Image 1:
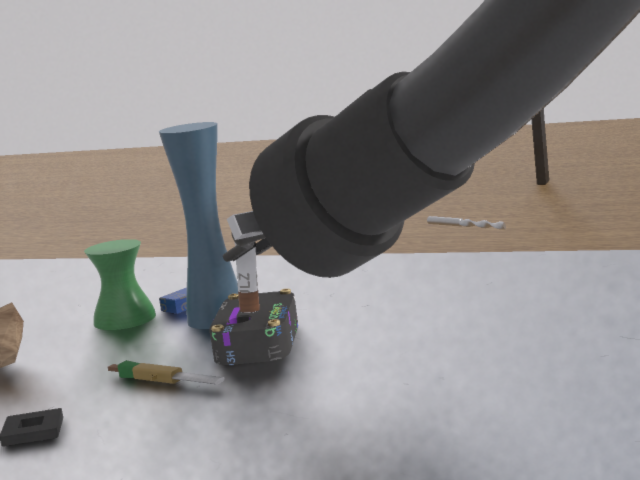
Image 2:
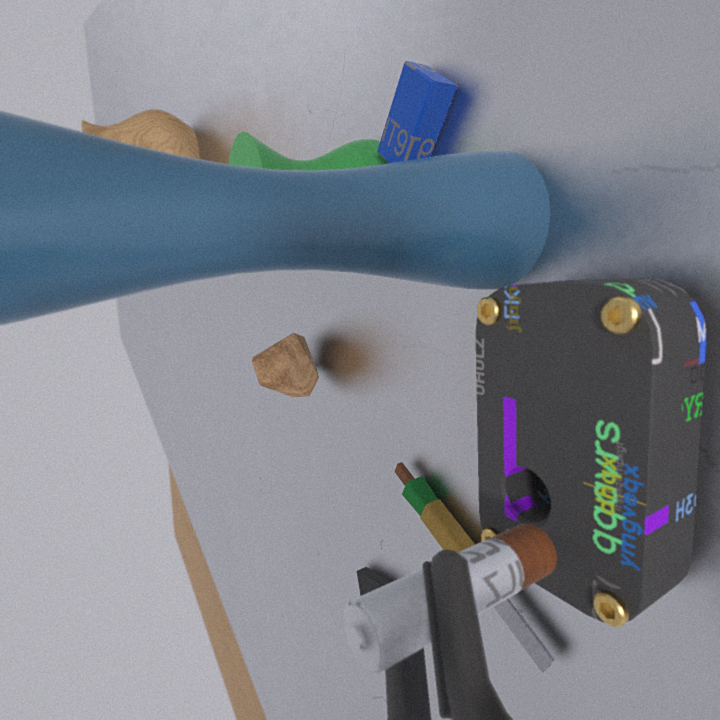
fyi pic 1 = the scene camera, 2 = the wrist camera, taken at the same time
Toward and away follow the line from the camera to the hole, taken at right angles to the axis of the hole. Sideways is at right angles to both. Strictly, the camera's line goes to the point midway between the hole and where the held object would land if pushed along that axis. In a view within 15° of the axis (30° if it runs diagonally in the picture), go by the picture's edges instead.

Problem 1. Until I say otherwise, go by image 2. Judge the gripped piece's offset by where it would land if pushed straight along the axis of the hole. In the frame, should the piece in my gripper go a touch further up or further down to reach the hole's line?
up

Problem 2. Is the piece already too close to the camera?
Yes

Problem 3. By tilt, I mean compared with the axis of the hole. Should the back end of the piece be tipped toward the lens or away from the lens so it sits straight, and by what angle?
Away from the lens, 5°

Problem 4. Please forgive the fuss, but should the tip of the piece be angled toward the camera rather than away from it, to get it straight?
Yes

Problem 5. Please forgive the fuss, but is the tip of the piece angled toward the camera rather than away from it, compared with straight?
No
